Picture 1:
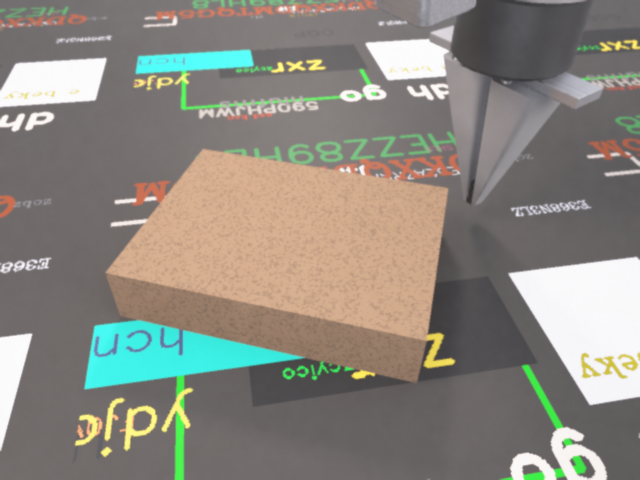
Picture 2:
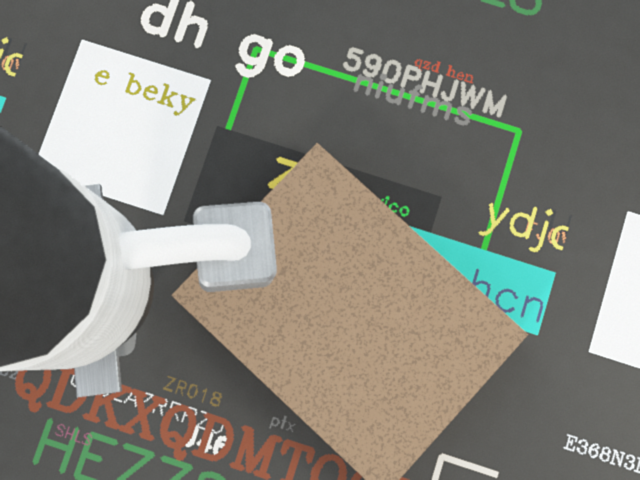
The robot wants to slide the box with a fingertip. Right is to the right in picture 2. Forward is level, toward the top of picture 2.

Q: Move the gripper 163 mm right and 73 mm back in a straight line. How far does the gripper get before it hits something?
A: About 25 mm
